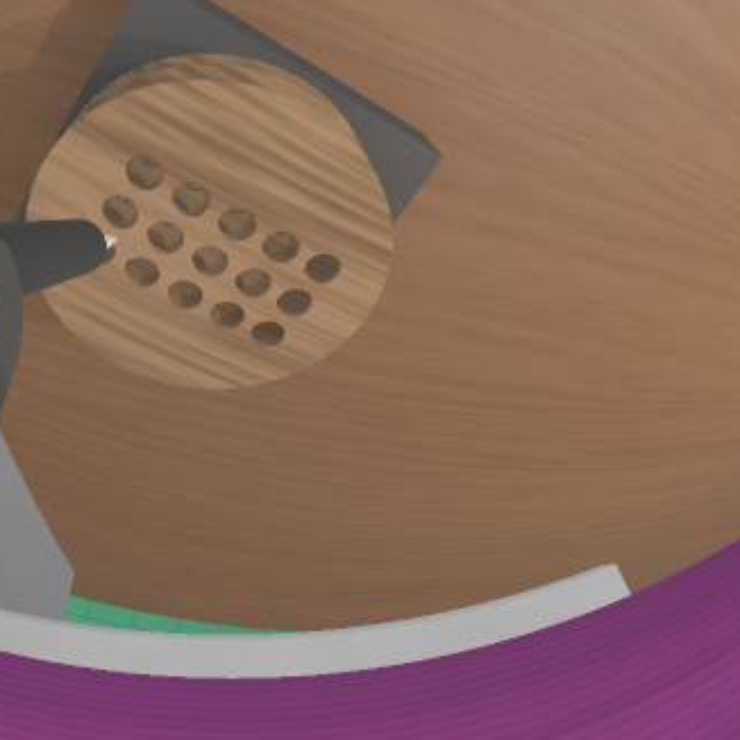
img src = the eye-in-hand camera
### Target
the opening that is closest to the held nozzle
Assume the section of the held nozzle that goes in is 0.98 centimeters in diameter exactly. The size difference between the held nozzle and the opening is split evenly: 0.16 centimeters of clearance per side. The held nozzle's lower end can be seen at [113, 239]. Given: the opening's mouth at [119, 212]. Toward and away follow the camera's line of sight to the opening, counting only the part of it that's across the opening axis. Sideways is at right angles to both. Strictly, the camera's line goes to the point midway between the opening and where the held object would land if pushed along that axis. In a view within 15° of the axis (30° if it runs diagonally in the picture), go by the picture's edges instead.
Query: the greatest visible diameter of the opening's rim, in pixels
39 px
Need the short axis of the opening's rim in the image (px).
32 px
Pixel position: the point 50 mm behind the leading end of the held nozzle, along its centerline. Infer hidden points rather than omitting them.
[62, 250]
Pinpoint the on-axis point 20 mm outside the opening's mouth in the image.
[107, 243]
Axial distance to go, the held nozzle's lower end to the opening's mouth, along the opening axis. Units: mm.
11.9 mm
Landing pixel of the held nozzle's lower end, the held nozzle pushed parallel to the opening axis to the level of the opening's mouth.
[120, 221]
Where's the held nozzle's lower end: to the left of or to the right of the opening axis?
right
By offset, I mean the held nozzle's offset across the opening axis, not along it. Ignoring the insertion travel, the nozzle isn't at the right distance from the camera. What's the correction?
Bring it closer to the camera.
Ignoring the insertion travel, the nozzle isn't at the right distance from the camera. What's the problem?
It's too far from the camera.
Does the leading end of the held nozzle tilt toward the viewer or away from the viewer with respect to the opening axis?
away
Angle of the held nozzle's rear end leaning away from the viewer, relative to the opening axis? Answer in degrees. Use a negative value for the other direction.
-25
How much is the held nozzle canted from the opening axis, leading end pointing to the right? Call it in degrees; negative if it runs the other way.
12
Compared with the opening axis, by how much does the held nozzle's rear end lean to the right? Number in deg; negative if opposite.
-12
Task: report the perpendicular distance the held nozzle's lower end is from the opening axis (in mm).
3.4 mm
